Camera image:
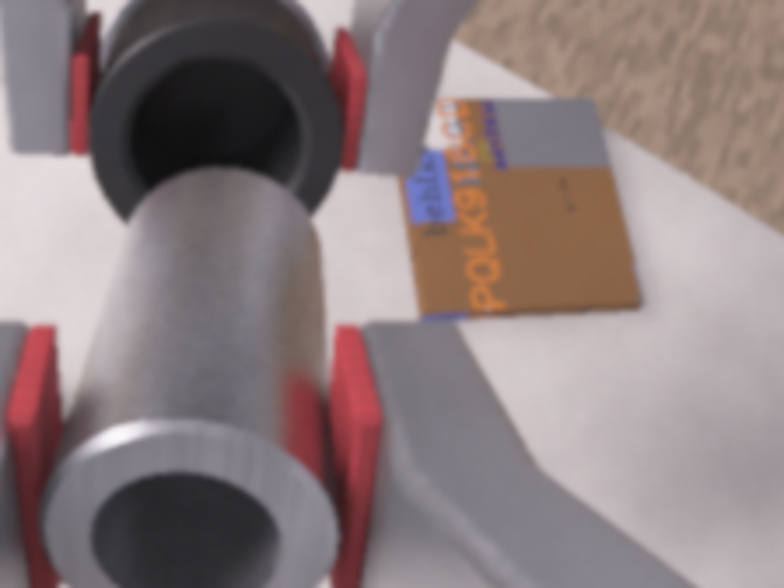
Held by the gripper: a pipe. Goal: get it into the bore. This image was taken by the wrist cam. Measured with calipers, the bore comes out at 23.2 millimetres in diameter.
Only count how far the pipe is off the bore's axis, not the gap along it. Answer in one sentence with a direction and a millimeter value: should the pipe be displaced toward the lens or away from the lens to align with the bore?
It should be displaced 4.9 mm toward the lens.
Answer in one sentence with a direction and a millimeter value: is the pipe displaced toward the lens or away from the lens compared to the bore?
It is displaced 4.9 mm away from the lens.
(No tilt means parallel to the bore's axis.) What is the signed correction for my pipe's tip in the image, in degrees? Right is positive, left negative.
-4.5°
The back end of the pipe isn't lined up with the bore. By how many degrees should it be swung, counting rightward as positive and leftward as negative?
+4.5°
